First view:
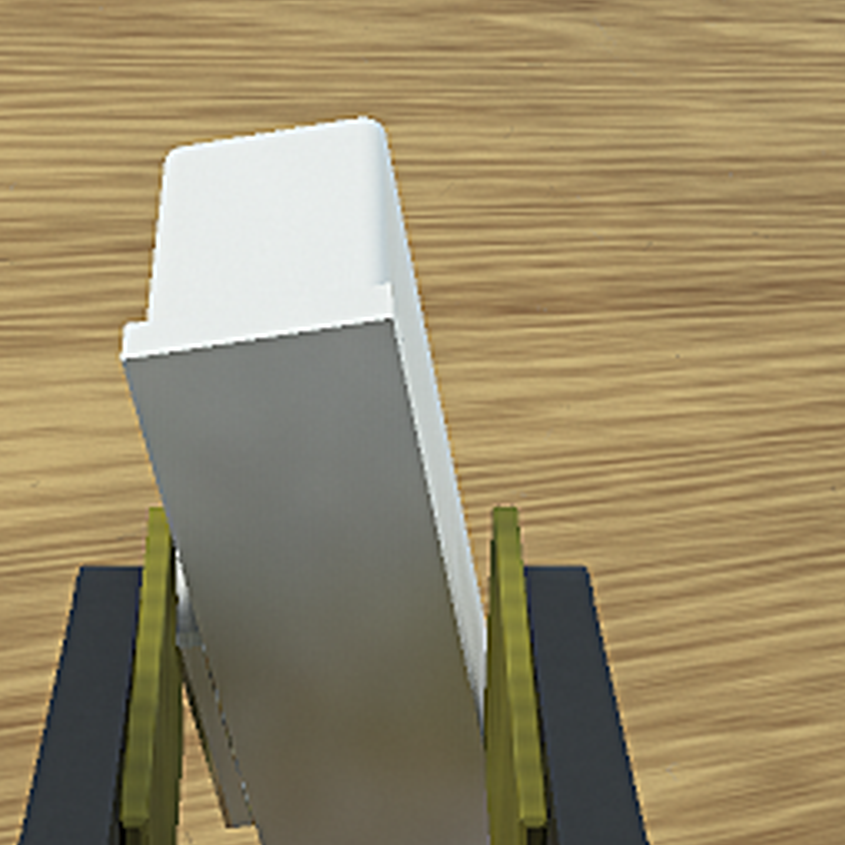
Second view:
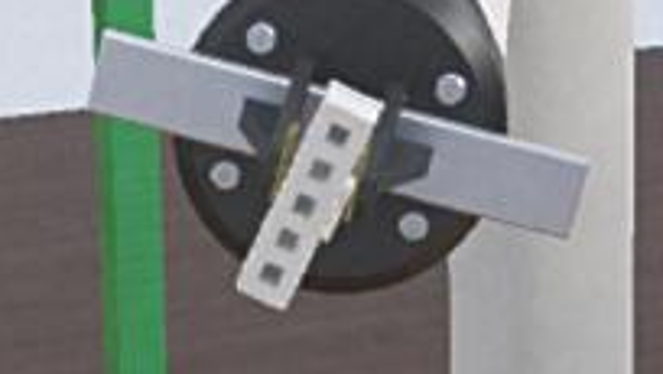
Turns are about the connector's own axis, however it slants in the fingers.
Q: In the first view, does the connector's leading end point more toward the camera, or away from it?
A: Away

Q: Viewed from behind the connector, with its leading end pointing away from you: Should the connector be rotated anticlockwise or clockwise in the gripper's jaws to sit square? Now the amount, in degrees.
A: 10.6 degrees clockwise

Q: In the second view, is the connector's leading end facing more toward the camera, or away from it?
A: Toward

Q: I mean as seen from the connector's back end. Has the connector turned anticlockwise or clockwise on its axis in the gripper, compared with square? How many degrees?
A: 10.6 degrees anticlockwise

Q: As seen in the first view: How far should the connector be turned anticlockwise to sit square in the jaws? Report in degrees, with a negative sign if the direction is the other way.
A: -10.6
